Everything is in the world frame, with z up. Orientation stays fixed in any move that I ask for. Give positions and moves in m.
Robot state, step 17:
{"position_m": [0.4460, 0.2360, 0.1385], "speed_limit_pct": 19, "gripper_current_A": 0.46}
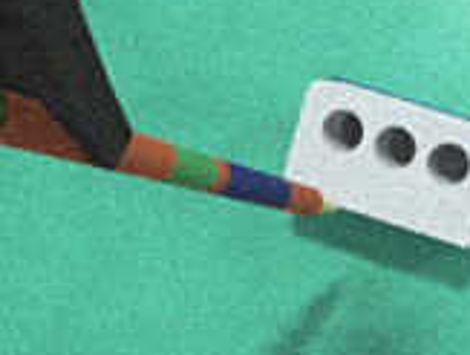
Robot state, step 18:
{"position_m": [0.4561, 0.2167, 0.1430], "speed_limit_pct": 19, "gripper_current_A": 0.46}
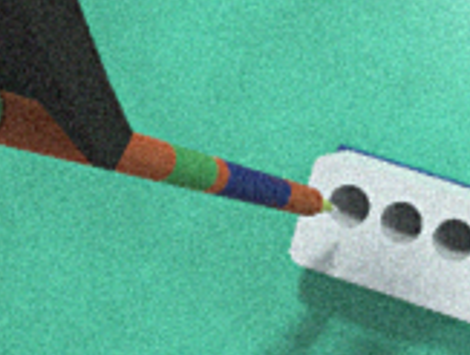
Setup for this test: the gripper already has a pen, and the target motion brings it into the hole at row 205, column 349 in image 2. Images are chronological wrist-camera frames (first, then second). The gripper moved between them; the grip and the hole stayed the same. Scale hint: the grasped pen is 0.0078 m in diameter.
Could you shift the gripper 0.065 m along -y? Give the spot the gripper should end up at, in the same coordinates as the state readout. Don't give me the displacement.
[0.4561, 0.1517, 0.1430]

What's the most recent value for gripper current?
0.46 A
